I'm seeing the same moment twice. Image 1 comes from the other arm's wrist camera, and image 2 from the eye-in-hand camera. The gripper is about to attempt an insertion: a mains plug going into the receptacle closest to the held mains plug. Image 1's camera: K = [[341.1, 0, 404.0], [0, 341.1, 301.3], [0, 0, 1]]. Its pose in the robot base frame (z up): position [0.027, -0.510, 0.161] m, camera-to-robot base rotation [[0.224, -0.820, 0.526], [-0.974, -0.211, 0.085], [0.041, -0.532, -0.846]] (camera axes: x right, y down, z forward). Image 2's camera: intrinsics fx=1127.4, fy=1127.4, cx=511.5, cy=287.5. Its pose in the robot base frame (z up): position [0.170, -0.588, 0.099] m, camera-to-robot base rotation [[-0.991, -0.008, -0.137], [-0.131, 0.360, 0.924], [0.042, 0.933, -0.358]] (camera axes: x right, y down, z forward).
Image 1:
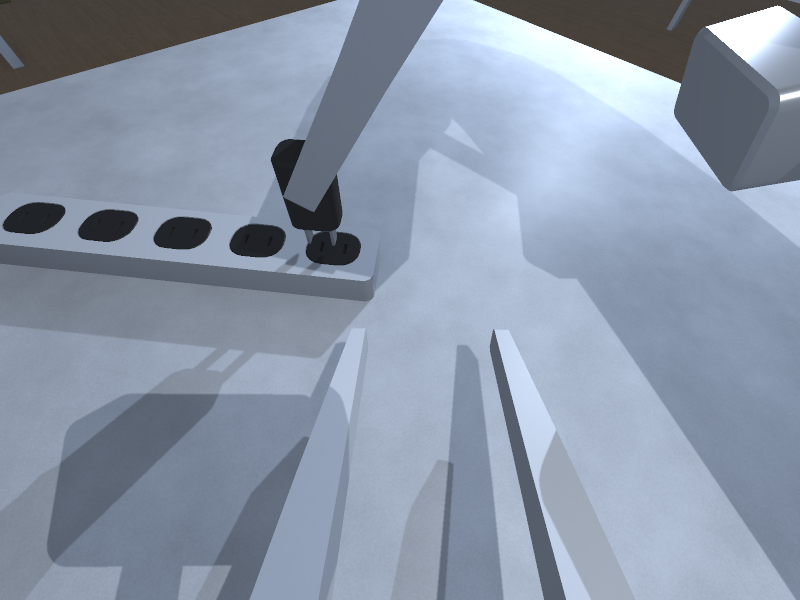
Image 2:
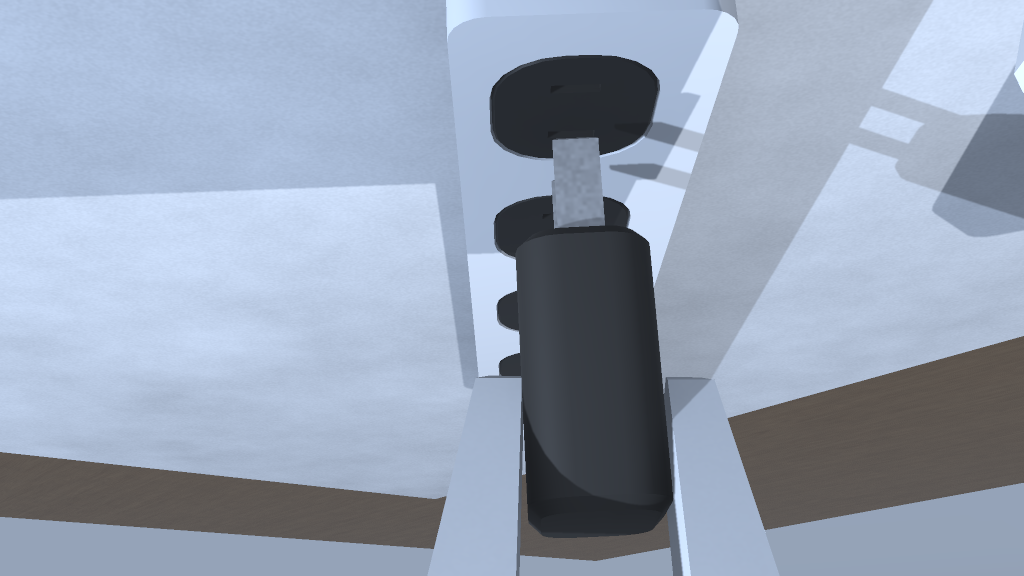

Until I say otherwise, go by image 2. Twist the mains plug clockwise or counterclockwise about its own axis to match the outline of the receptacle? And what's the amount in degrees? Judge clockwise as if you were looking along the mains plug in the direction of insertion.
clockwise, 1°
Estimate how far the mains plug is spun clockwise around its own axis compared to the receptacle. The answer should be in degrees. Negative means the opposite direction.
-1
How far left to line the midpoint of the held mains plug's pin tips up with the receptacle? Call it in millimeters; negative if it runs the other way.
-0.4
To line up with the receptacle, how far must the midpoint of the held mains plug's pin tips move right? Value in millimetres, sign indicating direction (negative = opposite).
0.4
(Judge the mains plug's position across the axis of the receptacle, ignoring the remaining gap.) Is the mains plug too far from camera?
Yes
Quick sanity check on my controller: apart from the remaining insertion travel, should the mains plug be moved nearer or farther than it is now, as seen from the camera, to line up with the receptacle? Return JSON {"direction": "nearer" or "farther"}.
{"direction": "nearer"}
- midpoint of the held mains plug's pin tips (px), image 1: (322, 240)
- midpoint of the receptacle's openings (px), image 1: (333, 247)
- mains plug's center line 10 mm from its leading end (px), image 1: (319, 226)
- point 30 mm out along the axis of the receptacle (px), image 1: (324, 204)
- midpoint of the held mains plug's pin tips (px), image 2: (573, 160)
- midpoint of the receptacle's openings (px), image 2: (573, 112)
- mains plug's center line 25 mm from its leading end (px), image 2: (585, 324)
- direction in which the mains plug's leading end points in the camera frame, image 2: [-0.04, -0.93, 0.36]
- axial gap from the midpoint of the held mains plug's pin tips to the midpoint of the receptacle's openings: 5.0 mm
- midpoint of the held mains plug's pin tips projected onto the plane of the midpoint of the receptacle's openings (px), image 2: (571, 129)
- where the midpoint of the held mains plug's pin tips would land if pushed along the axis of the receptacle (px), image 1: (324, 246)
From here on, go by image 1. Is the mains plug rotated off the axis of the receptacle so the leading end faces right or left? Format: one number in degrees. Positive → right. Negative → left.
0
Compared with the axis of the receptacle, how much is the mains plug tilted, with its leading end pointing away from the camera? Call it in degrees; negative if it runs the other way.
0
